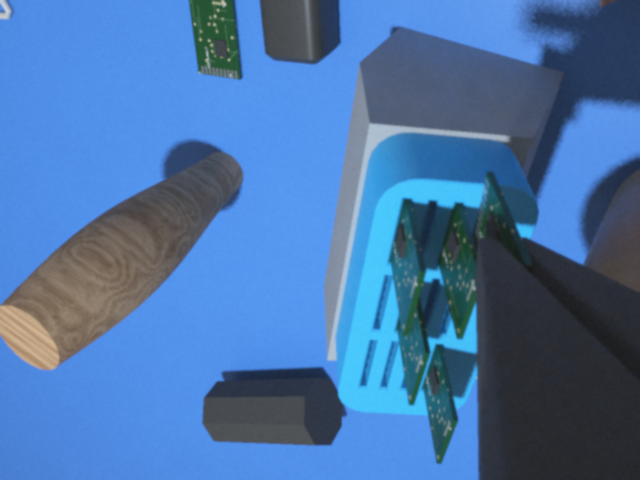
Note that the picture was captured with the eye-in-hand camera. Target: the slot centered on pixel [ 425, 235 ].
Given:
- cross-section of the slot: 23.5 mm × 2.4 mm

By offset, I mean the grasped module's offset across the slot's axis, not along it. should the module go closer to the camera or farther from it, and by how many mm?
farther from the camera, 13 mm

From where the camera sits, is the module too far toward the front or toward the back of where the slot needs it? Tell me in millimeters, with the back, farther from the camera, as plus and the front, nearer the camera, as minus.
-13 mm

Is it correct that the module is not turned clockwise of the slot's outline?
Yes

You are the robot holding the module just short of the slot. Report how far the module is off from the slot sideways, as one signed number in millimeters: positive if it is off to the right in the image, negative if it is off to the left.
+17 mm

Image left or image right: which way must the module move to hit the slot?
Image left

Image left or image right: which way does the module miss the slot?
Image right
